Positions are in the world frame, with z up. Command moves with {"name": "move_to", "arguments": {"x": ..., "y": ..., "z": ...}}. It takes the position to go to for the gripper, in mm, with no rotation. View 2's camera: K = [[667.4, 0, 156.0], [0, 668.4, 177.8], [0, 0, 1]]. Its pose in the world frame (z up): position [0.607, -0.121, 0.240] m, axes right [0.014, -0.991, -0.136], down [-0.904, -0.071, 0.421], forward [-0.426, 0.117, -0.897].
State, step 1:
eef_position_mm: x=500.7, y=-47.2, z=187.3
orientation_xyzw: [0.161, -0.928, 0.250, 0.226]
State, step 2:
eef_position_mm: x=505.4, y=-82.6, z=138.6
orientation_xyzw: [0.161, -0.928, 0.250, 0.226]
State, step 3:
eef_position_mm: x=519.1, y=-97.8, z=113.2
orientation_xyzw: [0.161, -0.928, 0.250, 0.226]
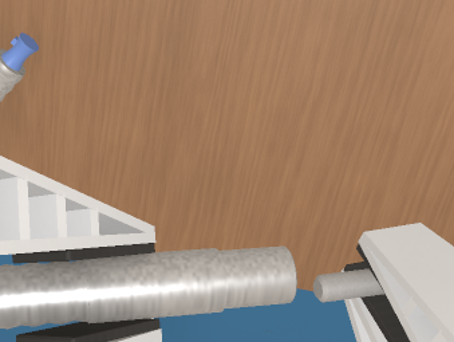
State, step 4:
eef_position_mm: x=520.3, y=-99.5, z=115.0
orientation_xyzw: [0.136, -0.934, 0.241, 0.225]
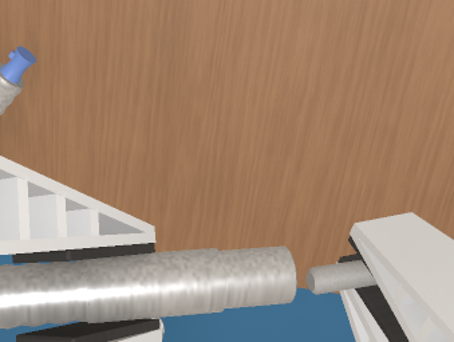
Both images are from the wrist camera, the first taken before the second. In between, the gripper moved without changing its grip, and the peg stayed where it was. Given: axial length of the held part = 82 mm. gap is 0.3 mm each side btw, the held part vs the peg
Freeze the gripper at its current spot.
{"name": "move_to", "arguments": {"x": 520.3, "y": -99.5, "z": 115.0}}
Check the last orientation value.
[0.136, -0.934, 0.241, 0.225]
